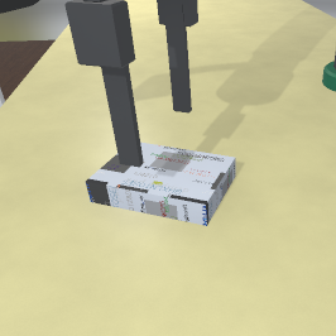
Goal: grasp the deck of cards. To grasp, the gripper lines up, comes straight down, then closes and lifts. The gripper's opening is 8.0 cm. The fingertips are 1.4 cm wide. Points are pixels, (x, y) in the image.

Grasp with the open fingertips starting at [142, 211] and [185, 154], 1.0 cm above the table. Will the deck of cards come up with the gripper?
Yes.
